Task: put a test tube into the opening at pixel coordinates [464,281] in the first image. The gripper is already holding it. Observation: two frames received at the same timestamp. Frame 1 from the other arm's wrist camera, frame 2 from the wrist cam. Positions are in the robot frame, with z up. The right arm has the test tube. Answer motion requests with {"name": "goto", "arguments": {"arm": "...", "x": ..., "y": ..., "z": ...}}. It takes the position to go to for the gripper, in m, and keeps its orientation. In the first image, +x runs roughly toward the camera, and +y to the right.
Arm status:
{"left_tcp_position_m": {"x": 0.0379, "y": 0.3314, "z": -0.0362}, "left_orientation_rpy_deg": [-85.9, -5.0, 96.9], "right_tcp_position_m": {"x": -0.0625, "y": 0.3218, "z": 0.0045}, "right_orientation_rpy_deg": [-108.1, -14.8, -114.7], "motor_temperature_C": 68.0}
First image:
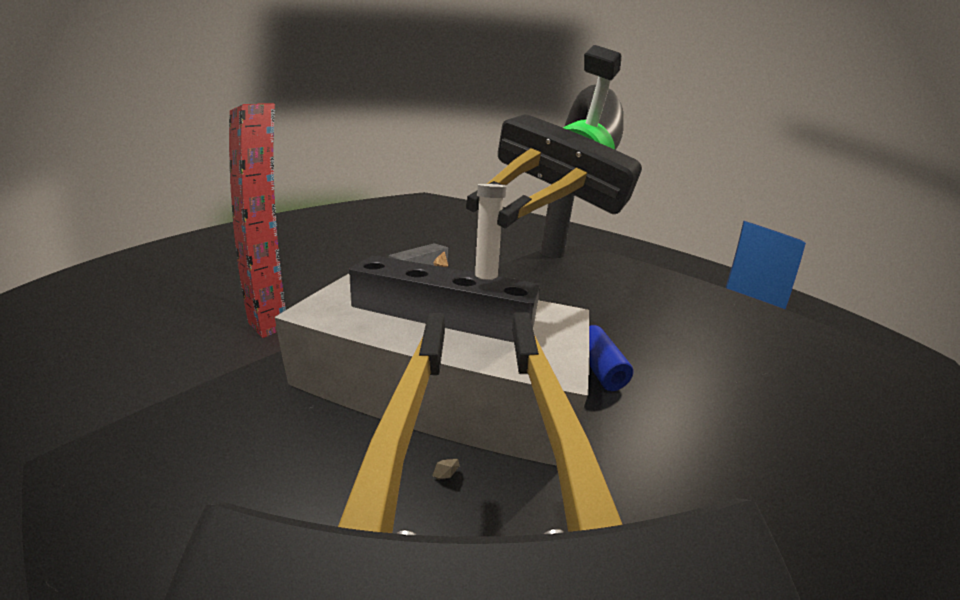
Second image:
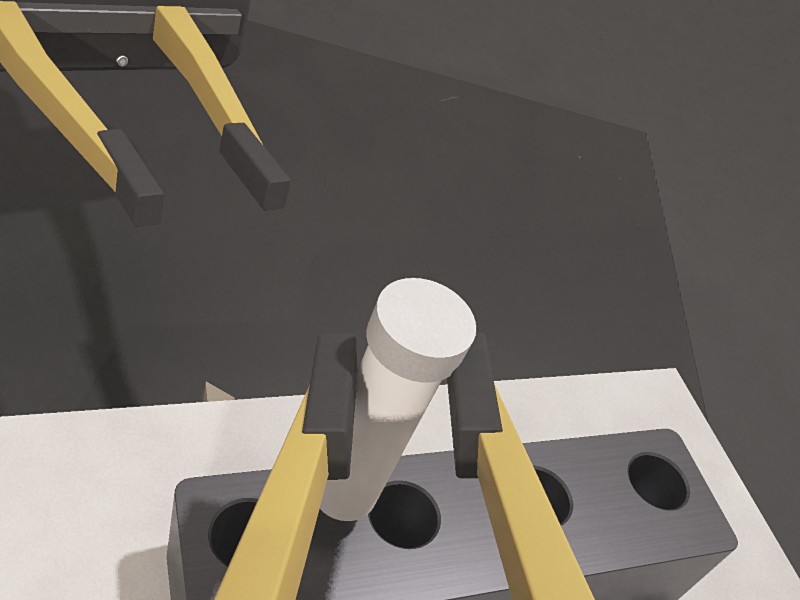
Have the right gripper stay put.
{"name": "goto", "arguments": {"arm": "right", "x": -0.0625, "y": 0.3218, "z": 0.0045}}
